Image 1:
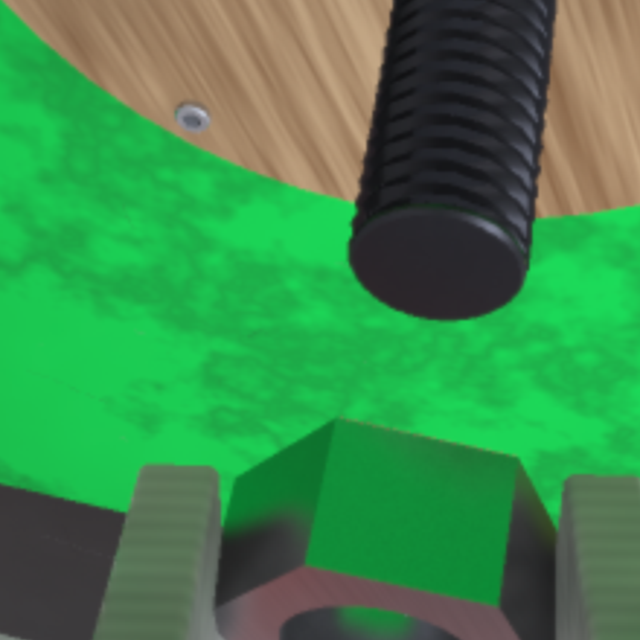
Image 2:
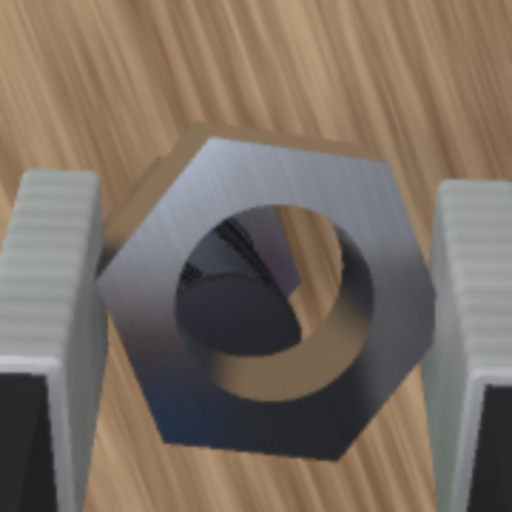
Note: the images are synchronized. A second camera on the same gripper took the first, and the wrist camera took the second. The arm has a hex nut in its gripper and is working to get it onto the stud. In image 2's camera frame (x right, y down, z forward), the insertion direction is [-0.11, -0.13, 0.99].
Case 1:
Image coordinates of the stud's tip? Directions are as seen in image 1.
[436, 270]
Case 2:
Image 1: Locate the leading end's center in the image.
[402, 511]
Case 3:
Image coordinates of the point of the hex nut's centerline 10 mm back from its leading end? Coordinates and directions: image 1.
[388, 592]
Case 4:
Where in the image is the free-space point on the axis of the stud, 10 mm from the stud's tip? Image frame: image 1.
[425, 347]
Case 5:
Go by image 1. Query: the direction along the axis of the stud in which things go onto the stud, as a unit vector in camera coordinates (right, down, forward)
[0.13, -0.87, 0.47]
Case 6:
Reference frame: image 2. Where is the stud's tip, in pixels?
[228, 345]
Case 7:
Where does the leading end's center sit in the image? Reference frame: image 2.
[253, 269]
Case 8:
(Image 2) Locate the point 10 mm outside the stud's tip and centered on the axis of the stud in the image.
[236, 364]
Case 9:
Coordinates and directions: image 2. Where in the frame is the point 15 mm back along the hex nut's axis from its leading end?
[272, 299]
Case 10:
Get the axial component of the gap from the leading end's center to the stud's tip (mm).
22 mm
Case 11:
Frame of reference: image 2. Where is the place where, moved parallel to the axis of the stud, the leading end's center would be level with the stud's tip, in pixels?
[235, 240]
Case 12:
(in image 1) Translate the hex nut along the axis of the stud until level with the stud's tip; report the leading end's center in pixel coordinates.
[426, 344]
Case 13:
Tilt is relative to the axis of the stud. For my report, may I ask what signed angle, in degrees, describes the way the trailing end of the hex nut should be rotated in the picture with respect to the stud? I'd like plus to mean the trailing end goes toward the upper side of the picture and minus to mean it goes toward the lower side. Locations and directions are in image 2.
+1.8°
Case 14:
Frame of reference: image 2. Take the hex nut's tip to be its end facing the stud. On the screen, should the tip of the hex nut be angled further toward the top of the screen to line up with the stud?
No
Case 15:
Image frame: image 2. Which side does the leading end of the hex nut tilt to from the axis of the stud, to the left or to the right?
left
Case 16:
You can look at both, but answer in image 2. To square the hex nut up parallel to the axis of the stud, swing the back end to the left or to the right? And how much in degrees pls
left, 1.7 degrees
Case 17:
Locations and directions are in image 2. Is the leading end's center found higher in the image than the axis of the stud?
yes
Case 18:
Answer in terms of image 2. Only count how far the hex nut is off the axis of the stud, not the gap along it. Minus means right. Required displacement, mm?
1 mm
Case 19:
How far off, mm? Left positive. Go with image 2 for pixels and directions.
-1 mm
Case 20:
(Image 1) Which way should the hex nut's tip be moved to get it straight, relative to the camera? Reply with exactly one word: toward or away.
toward
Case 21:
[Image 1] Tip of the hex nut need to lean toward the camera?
Yes
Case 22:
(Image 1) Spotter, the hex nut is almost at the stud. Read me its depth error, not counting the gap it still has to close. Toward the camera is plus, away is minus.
-14 mm
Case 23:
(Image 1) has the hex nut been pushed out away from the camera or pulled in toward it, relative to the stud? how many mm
pushed out away from the camera, 14 mm
